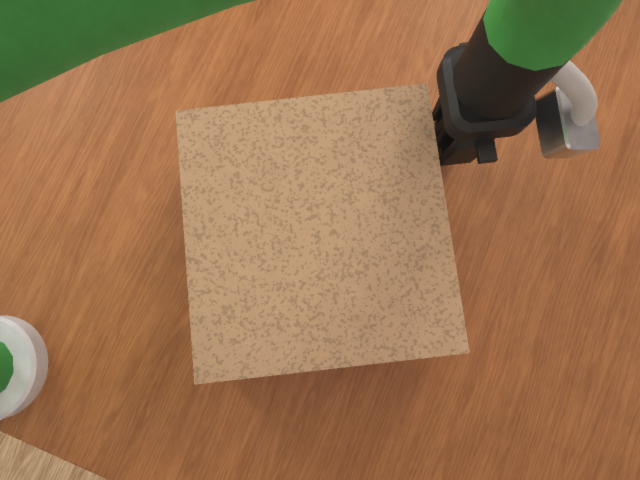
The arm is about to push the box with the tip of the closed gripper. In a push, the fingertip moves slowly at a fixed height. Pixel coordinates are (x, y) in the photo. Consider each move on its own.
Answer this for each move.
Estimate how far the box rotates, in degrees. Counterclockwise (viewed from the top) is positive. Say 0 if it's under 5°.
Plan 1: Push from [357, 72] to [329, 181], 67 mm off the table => 0
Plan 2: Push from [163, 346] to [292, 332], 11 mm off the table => 20
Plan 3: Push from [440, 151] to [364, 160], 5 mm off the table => 14
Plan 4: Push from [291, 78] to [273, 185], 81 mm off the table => 11
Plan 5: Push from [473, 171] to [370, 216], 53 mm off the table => 0
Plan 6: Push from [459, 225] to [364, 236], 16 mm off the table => 0
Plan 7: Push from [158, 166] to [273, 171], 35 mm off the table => -15
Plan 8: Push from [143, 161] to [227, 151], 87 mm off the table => -12
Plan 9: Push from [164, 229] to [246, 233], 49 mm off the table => 0
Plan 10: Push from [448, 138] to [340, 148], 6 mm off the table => 22
